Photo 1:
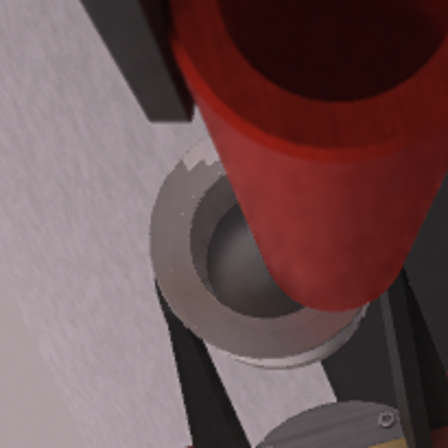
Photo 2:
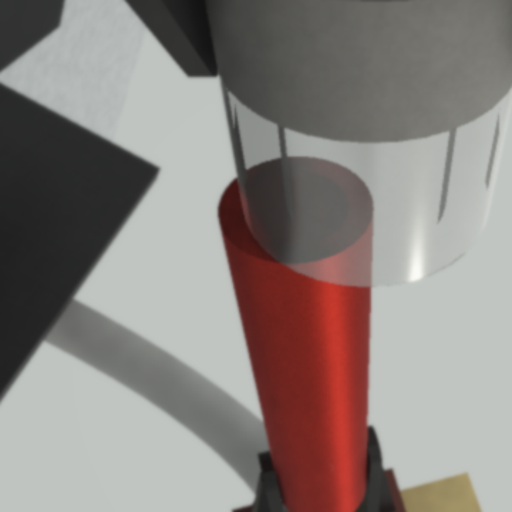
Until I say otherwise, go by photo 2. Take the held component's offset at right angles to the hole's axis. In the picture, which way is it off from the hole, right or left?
left
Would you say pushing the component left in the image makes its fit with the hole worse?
Yes
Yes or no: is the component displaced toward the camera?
Yes
